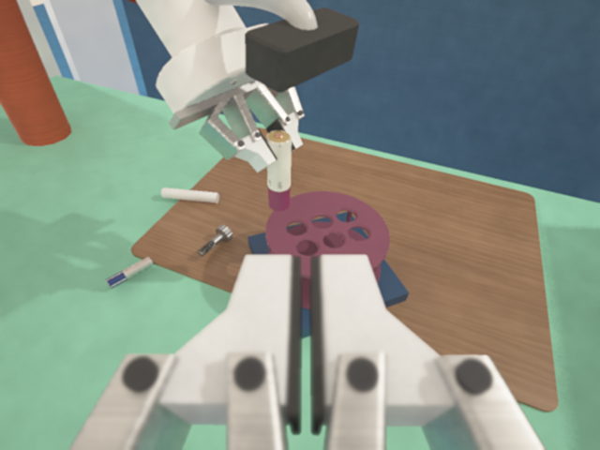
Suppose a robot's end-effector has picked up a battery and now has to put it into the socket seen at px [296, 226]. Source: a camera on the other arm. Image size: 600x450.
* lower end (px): (279, 204)
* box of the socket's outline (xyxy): [286, 219, 306, 234]
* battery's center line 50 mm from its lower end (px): (279, 154)
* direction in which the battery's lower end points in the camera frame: [-0.04, 0.72, 0.70]
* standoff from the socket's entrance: 32.1 mm
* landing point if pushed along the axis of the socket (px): (279, 230)
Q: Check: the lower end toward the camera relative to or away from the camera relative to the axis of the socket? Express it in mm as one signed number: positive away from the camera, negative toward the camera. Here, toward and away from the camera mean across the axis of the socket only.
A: -5.6
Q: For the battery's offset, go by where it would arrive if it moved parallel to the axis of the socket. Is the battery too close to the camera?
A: Yes.
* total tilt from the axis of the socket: 0 deg
